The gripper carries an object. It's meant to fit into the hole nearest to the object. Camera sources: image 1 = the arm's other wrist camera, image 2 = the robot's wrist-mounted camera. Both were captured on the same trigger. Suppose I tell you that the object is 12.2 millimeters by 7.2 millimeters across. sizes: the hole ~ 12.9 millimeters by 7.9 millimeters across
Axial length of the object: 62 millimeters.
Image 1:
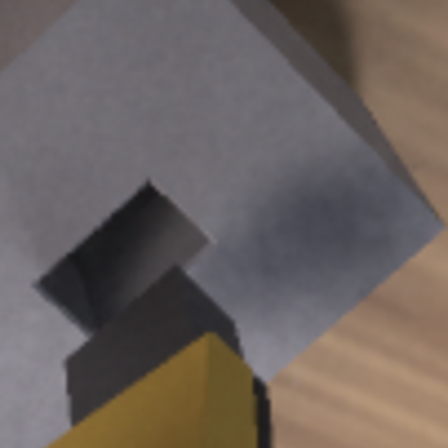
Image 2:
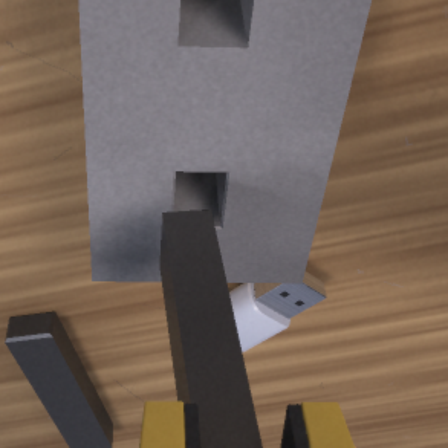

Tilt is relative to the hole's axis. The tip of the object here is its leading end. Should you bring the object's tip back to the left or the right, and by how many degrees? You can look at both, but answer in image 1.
The left, 4°
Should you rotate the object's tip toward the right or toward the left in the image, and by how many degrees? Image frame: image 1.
Toward the left, 4°
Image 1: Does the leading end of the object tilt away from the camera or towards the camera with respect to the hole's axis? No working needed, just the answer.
Away
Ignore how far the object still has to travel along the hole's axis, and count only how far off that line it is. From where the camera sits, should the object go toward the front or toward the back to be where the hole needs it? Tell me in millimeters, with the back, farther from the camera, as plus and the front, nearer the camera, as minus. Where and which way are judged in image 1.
-3 mm
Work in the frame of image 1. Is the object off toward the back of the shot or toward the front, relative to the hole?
Toward the back
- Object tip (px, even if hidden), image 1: [148, 337]
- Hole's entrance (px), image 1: [125, 264]
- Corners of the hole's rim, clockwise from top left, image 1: [37, 285], [150, 183], [212, 243], [100, 342]
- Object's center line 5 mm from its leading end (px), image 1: [153, 363]
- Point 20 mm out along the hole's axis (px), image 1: [164, 378]
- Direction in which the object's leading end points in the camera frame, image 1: [-0.06, -0.42, 0.91]
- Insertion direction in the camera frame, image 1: [-0.15, -0.47, 0.87]
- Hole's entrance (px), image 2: [198, 201]
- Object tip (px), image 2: [184, 235]
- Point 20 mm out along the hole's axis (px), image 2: [205, 312]
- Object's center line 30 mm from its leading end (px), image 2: [218, 433]
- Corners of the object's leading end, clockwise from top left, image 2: [166, 212], [205, 209], [200, 256], [163, 259]
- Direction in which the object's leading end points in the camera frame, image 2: [-0.12, -0.61, 0.78]
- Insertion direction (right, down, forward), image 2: [-0.01, -0.63, 0.78]
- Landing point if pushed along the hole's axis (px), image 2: [182, 195]
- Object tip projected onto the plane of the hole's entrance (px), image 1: [134, 294]
